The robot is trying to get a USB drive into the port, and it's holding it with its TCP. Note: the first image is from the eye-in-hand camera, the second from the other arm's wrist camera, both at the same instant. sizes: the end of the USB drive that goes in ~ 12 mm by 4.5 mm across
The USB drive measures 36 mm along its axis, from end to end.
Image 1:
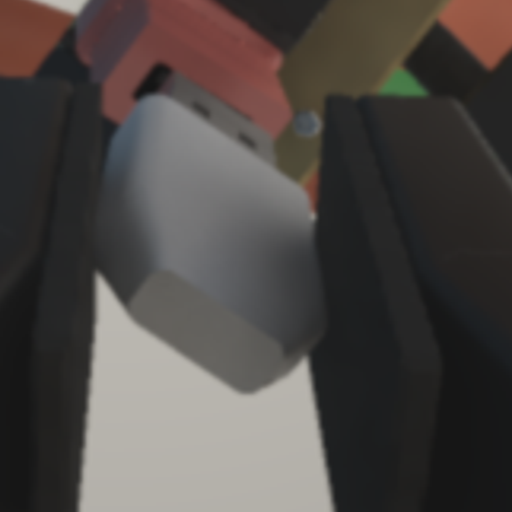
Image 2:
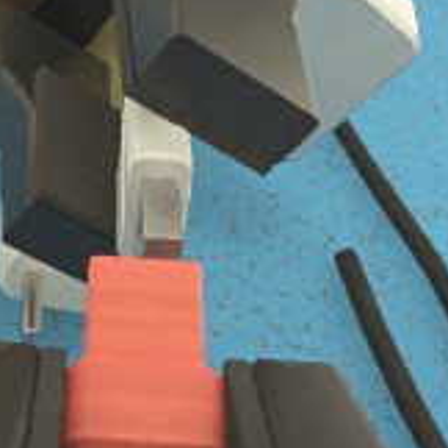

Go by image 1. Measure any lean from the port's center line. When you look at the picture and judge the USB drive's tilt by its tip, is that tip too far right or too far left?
The tip is too far right.

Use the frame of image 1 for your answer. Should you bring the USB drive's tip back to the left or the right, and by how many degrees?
The left, 7°

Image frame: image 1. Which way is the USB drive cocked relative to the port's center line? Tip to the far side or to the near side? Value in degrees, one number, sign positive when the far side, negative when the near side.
5

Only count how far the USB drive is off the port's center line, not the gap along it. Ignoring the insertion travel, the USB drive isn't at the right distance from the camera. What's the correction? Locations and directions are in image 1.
Move it farther from the camera.

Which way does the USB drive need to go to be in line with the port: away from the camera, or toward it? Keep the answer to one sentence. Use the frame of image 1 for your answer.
It needs to go away from the camera.

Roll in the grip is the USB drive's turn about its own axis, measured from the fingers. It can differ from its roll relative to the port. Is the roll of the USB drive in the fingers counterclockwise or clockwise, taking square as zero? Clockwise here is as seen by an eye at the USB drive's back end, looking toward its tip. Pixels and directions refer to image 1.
clockwise
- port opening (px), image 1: (192,108)
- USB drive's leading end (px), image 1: (211,119)
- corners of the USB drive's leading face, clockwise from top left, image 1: (174,68), (273,135), (247,169), (149,102)
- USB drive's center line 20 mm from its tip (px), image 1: (208,217)
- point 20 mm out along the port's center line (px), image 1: (216,211)
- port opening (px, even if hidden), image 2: (138,319)
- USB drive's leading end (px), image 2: (158,279)
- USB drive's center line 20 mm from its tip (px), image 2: (152,181)
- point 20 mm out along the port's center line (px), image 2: (140,194)
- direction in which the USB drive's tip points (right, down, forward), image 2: [-0.03, 0.56, -0.83]
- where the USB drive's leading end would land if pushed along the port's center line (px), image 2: (159,321)
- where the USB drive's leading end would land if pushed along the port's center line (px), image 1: (204,92)

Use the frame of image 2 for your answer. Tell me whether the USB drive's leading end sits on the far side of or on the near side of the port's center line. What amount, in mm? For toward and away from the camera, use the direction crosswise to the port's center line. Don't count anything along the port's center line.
0 mm
